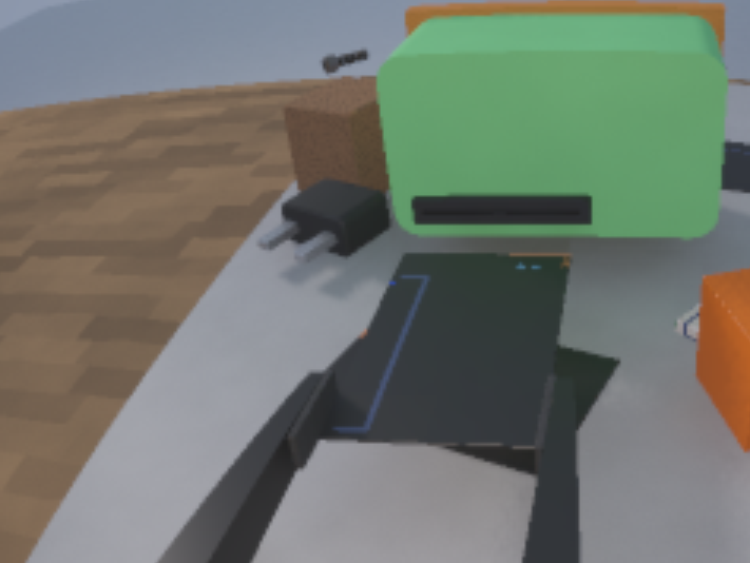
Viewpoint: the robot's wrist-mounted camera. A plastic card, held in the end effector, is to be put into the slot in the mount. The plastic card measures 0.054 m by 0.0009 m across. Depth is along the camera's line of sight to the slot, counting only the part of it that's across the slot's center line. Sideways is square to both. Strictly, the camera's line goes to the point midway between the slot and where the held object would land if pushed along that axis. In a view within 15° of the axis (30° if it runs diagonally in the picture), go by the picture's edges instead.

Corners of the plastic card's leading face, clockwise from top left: [407, 253], [567, 254], [567, 256], [408, 255]
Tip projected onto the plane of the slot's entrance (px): [499, 212]
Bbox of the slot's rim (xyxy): [424, 210, 577, 215]
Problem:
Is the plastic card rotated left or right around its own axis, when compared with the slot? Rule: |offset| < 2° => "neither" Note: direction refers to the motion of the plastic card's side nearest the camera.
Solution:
neither
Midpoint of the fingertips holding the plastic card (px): [439, 388]
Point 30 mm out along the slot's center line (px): [484, 257]
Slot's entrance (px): [499, 212]
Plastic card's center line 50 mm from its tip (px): [455, 350]
